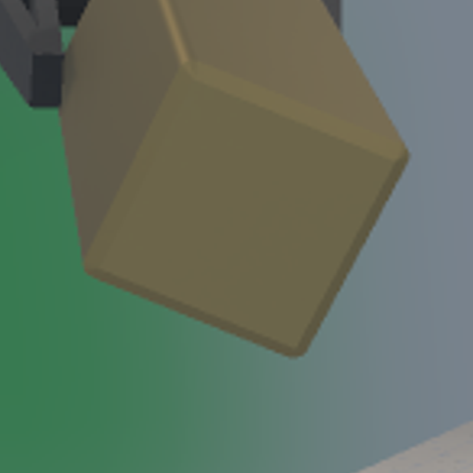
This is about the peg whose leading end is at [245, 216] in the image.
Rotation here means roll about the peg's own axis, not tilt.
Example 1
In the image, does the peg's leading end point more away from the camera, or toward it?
Toward

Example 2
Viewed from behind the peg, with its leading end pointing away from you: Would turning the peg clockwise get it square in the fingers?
Yes
